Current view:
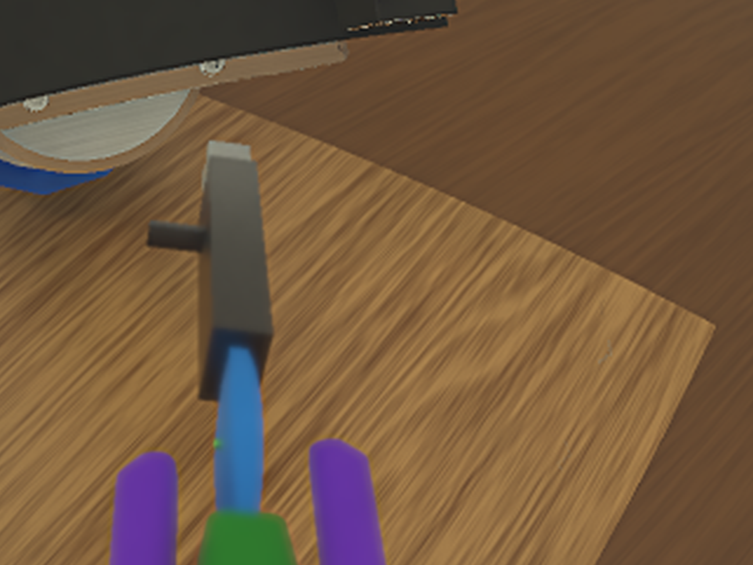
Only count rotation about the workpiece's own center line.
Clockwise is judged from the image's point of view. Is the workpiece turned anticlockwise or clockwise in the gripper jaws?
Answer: Clockwise

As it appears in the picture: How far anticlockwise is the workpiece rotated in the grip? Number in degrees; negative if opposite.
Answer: -14

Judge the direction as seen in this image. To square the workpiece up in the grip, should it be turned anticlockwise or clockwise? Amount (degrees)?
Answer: Anticlockwise, 14 degrees
